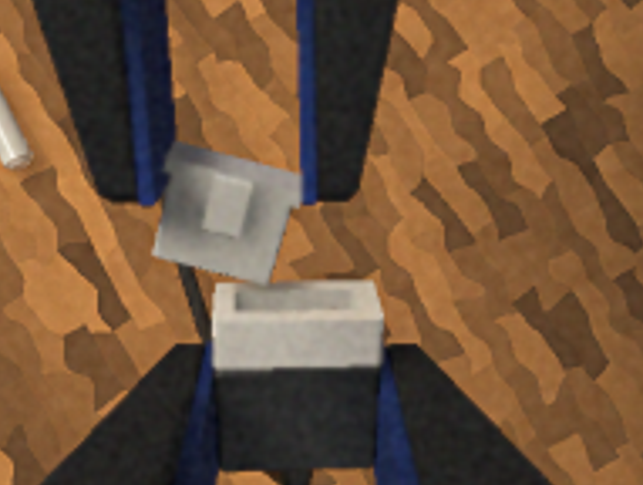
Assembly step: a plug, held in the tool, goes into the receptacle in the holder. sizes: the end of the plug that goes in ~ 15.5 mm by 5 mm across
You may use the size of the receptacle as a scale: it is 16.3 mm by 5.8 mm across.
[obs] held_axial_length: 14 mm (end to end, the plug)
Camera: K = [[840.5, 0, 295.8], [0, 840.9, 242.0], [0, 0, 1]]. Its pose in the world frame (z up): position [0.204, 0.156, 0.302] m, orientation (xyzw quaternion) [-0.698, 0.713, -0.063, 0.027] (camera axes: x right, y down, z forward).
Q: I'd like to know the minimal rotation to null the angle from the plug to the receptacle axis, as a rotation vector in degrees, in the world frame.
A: [-8, 6, 13]

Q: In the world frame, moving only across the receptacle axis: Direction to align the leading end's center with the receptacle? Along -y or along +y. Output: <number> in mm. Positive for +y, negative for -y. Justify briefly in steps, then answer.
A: Move right ≈ 10.8 mm, along [0.00, -1.00, 0.00]
Move farther from the camera ≈ -3.9 mm, along [0.52, 0.00, -0.86]
y: 10.8 × -1.0 + -3.9 × 0.0 = -10.8 mm
=> -10.8

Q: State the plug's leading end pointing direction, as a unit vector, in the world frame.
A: [-0.77, 0.25, -0.59]

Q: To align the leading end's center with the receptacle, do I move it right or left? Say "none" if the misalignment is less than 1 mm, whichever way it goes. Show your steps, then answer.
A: Leading end at [212, 263], receptacle at [296, 300]
Gap along the axis ≈ 3.8 mm
Pushed straight in, it lands at [213, 288]
Its miss has a component of 82.4 px left
Scale that way ≈ 7.61 px/mm
Offset = 82.4 / 7.61 = 10.8 mm
=> Right

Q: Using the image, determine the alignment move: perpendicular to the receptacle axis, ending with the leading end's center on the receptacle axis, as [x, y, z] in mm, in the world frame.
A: [-2.0, -10.8, 3.3]

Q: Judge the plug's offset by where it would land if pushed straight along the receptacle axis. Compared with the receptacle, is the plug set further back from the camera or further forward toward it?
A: Further back
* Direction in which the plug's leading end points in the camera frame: [-0.26, 0.84, 0.47]
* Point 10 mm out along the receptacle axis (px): [296, 229]
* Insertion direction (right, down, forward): [0.00, 0.92, 0.40]
